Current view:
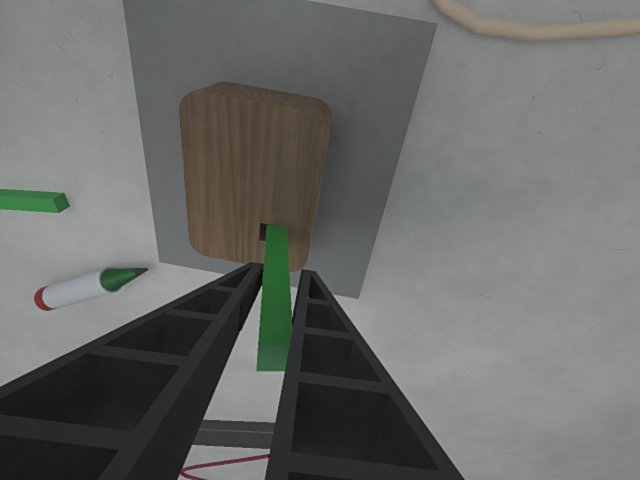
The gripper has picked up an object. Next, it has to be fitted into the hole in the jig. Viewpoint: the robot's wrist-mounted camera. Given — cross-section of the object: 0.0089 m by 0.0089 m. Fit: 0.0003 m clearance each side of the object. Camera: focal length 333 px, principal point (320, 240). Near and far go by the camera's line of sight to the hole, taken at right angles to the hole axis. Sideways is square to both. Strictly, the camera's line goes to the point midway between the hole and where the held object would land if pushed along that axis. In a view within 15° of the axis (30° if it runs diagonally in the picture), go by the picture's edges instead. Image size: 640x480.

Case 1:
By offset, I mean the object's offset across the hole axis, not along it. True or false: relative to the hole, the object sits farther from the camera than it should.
False
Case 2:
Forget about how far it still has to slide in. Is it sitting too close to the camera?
Yes
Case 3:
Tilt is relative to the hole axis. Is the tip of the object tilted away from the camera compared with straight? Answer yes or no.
yes
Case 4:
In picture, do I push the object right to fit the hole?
No
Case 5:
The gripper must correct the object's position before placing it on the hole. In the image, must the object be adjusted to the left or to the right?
To the left
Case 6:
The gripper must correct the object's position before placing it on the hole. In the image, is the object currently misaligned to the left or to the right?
To the right
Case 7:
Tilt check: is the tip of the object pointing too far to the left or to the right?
left
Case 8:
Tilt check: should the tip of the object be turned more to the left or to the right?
right
